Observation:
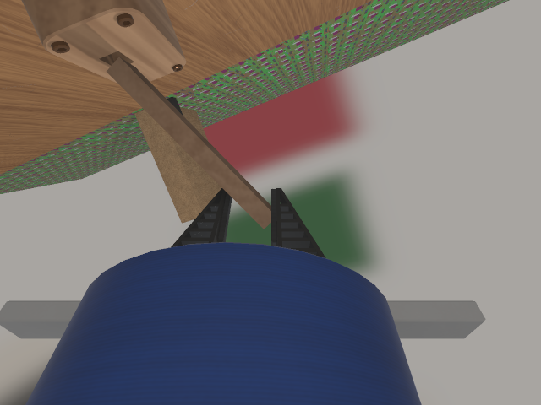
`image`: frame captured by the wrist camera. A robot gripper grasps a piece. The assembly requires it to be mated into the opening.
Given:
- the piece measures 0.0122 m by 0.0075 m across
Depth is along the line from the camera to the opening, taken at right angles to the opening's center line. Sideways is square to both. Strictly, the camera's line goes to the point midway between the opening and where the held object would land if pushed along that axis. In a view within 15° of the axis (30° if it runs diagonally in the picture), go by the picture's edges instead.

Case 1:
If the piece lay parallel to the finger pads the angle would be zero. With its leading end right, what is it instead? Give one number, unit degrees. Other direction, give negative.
-44
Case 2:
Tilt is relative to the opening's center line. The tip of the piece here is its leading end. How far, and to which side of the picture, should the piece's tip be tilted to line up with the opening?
22° to the right
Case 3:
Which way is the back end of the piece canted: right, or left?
It's canted right.
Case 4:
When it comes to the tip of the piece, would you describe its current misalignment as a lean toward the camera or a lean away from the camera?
Away
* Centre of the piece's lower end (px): [121, 69]
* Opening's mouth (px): [117, 60]
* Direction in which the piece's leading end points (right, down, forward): [-0.69, -0.71, -0.12]
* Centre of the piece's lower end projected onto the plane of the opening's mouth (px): [117, 60]
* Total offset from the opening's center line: 0.2 mm
